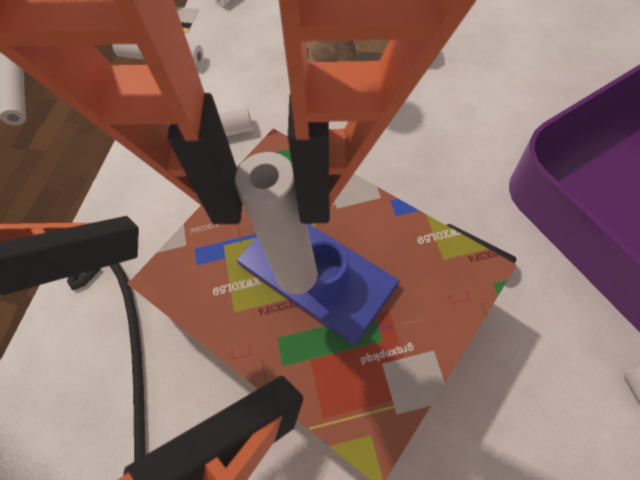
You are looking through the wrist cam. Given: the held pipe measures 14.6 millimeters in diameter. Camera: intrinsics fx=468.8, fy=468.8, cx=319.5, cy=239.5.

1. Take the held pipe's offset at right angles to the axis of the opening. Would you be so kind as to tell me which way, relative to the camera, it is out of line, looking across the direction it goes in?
Toward the camera
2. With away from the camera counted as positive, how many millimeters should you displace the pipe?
8 mm
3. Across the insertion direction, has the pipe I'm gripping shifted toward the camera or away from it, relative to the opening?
It has shifted toward the camera.
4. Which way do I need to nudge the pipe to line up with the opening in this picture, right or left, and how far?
Right, 10 mm
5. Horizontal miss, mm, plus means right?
-10 mm
